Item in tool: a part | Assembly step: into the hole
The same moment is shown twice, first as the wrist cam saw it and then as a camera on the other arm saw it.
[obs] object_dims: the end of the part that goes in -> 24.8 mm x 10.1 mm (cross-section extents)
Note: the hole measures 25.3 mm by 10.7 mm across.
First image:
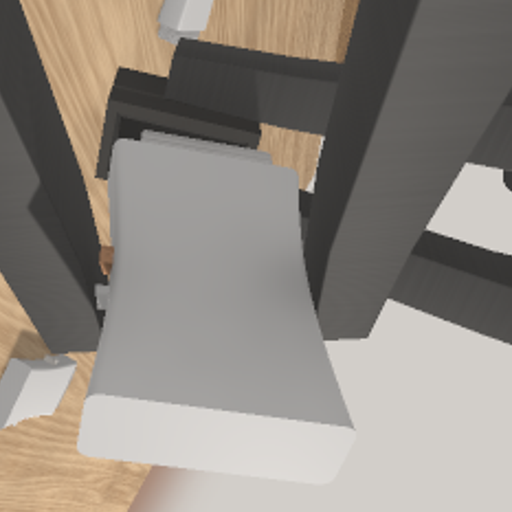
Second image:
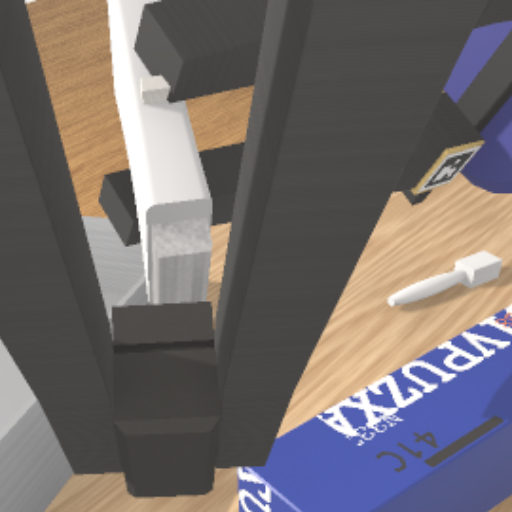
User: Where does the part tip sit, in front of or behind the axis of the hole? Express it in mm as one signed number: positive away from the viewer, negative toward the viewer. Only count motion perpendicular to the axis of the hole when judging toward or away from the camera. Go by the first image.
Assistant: -3.5
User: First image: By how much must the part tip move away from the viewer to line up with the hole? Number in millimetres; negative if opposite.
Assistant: 3.5
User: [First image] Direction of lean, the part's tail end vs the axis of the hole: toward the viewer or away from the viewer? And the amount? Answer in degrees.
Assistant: Away, 6°
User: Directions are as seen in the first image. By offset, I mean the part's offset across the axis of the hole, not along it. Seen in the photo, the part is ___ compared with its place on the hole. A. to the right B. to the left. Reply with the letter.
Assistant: A
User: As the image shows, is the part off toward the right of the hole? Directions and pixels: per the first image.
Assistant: Yes
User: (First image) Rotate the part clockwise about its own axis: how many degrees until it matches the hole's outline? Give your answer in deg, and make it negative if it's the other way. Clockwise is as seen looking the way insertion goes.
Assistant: 1
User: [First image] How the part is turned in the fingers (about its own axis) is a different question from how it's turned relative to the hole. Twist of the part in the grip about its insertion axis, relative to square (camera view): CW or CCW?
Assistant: CW
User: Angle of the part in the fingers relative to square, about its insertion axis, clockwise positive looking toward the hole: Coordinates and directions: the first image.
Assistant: +15°
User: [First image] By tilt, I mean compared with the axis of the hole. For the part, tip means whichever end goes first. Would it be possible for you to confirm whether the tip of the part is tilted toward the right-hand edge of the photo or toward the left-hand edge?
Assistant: It is tilted toward the left-hand edge.
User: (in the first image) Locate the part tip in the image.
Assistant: [201, 163]
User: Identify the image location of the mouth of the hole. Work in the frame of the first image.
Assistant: [176, 156]
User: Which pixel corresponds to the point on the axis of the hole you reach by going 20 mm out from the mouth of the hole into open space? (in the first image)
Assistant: [172, 198]
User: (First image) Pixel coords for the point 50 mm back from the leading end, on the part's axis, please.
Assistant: [210, 333]
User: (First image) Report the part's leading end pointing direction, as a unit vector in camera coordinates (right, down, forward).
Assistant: [-0.01, -0.68, 0.73]
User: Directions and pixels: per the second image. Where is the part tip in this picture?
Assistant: [183, 292]
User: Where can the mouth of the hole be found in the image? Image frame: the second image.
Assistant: [164, 354]
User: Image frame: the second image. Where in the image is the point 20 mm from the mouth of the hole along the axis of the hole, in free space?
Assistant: [160, 271]
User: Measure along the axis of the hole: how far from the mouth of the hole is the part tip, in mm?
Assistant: 10.9 mm
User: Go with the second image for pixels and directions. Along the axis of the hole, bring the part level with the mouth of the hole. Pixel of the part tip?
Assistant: [186, 340]
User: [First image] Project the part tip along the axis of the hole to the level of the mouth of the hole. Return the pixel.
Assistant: [202, 142]
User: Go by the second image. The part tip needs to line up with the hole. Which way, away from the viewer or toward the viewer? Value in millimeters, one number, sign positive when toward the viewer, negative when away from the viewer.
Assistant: -4.4
